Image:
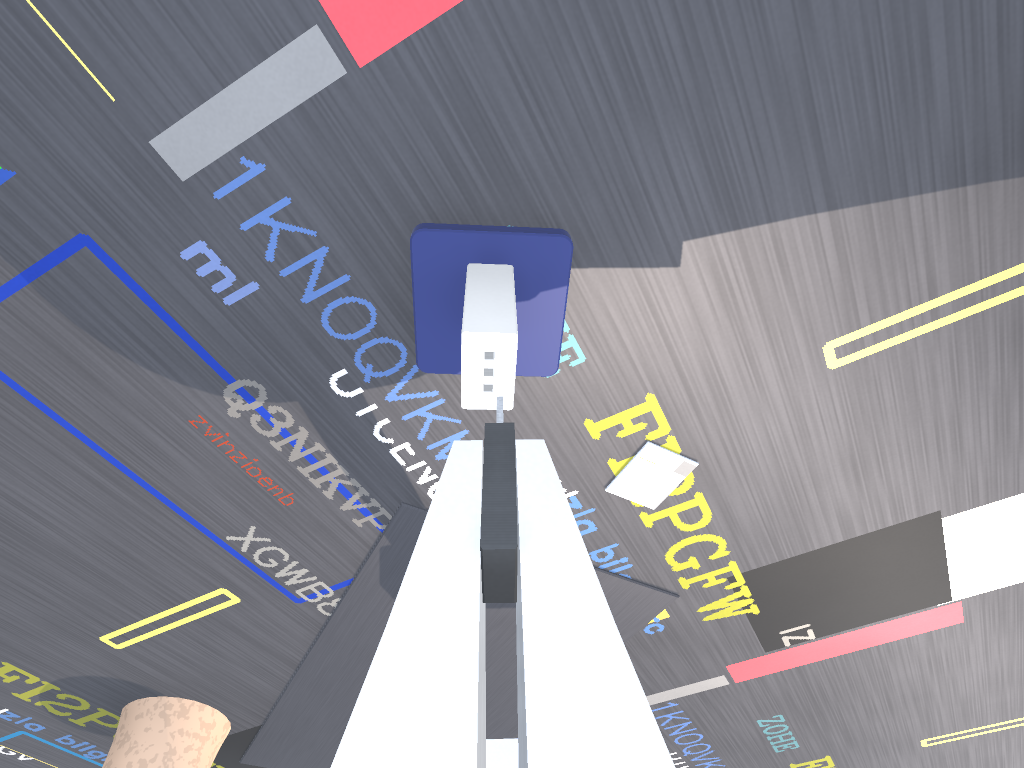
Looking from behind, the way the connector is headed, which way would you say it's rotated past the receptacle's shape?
Counterclockwise.

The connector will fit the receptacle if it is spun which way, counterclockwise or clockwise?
clockwise

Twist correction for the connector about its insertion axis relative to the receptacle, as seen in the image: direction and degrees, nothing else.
clockwise 3°

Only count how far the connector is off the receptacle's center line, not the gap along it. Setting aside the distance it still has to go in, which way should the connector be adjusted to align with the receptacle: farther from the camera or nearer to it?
Nearer

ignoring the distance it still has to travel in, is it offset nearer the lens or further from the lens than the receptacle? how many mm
further from the lens, 3.4 mm

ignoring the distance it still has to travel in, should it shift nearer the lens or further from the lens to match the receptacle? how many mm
nearer the lens, 3.4 mm

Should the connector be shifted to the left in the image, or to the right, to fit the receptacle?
It should be shifted to the left.

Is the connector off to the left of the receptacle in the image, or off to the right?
It's off to the right.
